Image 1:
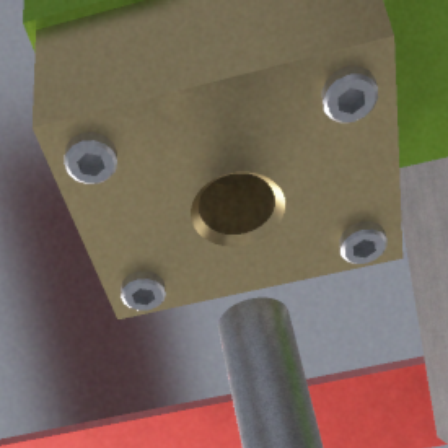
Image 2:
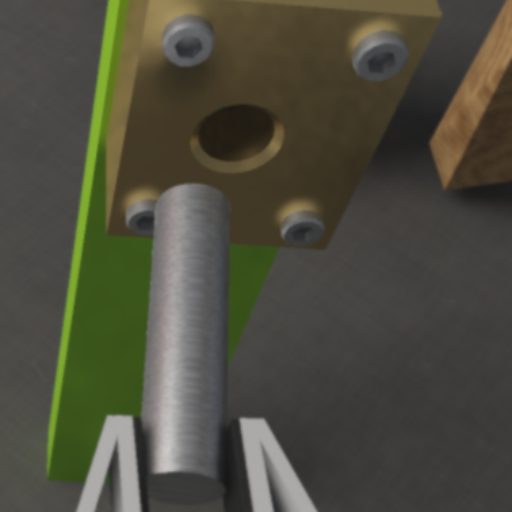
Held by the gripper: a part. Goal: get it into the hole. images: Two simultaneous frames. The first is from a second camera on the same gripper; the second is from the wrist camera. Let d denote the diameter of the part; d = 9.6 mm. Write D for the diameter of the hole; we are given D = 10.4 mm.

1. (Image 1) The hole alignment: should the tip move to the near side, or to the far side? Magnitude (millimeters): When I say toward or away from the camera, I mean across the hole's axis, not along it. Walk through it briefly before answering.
Image 1: tip at [253, 321], hole at [237, 210]
Image 2: tip at [192, 208], hole at [236, 140]
Let g be the gap along the axis, d the offset away from image 1's camera, and s the offset to the right in image 1
s ≈ 0.1 mm
In image 1 it looks 14.1 mm out along the axis: 0.66 g + 0.75 d = 14.1
In image 2 it looks 7.6 mm out along the axis: 0.7 g - 0.27 d + 0.66 s = 7.6
Solving: g = 13.4 mm, d = 7.0 mm
Final answer: near side, 7.0 mm

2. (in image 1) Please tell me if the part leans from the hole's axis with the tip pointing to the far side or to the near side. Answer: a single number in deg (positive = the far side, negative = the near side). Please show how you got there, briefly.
If it were straight, the part would be seen about 48° from end-on
It's seen about 52° from end-on
Its back end leans 52 - 48 = 4° to the far side, so its tip points to the near side
Final answer: -4

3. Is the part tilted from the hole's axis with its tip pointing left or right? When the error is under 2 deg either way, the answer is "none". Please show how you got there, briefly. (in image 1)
Tip at [253, 321]
10 mm back along its center line: [267, 383]
If it were straight, that would be at [261, 381]
The difference has a component of 5.5 px right
At about 7.96 px/mm, that's 5.5 / 7.96 = 0.7 mm
Its back end leans asin(0.7 / 10) = 4° that way, so its tip points left
Final answer: left

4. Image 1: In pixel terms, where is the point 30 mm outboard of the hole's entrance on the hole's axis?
[262, 388]

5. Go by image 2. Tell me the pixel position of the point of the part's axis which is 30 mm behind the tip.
[183, 417]

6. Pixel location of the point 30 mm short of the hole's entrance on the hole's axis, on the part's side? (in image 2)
[256, 318]

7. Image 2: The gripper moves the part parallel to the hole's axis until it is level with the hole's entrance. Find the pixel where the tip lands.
[187, 133]

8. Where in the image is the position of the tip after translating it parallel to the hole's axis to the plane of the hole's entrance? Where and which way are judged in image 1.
[243, 249]

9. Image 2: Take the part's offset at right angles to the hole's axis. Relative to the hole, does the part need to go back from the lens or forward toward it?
Back from the lens, 2.4 mm.

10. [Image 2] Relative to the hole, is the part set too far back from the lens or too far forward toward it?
Too far forward toward the lens, 2.4 mm.

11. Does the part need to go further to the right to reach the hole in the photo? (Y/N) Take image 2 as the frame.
Y

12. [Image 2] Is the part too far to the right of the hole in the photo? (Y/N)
N
